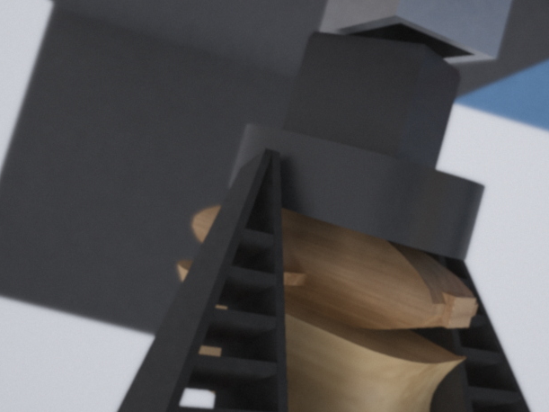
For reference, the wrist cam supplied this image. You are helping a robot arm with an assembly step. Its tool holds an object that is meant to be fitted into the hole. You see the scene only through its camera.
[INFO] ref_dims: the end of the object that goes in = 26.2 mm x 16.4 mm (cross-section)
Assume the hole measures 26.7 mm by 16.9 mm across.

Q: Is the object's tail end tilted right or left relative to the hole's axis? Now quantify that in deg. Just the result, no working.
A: 0°
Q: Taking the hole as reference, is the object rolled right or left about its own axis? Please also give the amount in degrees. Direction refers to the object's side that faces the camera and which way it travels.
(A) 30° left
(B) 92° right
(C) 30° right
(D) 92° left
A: C
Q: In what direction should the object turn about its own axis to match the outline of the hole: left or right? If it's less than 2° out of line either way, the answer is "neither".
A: left
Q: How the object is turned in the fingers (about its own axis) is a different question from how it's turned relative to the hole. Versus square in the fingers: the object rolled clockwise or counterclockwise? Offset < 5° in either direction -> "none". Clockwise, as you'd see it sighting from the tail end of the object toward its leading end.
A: clockwise
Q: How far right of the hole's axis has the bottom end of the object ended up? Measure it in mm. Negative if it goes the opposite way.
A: -2.5
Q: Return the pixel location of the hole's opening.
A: [401, 45]
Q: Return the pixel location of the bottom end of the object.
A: [386, 50]
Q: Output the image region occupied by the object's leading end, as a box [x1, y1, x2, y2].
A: [314, 31, 458, 70]
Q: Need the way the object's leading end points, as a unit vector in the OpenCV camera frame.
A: [0.27, -0.96, 0.06]
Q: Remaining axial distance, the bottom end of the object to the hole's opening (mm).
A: 1.8 mm
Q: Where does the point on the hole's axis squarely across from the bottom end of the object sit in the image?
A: [398, 53]
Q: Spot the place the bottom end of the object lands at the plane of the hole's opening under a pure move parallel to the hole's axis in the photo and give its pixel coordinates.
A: [388, 42]
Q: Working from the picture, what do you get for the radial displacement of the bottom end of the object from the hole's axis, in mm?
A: 2.5
